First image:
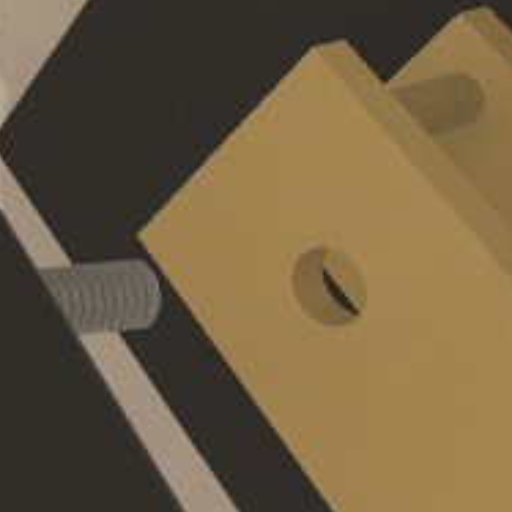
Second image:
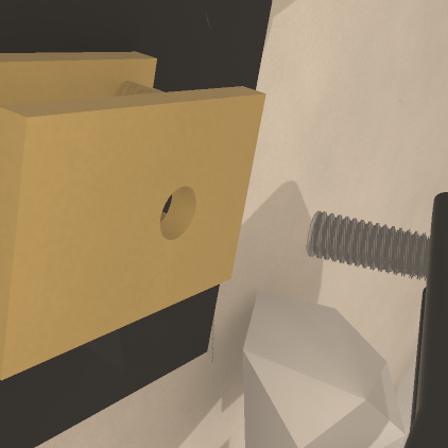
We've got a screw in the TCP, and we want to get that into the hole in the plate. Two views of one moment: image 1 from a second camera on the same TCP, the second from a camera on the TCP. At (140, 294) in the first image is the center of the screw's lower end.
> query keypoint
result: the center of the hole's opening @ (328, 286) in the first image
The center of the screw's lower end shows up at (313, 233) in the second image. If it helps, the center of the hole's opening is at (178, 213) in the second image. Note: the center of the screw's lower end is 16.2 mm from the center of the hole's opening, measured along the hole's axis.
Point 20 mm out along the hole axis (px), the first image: (154, 346)
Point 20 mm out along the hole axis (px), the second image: (316, 268)
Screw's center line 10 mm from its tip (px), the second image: (392, 250)
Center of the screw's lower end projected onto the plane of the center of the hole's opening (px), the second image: (205, 192)
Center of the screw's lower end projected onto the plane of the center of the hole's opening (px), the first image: (276, 250)
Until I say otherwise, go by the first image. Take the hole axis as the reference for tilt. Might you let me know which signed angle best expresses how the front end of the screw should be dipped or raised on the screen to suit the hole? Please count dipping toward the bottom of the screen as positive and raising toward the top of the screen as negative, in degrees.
-11°
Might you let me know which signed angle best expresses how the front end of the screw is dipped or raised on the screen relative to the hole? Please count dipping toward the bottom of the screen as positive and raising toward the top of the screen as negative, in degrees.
+11°
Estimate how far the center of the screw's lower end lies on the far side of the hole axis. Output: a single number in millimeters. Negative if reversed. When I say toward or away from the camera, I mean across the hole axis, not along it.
3.5
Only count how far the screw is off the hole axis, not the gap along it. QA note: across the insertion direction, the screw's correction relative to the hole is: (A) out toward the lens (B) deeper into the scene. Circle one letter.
A
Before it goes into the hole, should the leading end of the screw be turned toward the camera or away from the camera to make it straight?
away
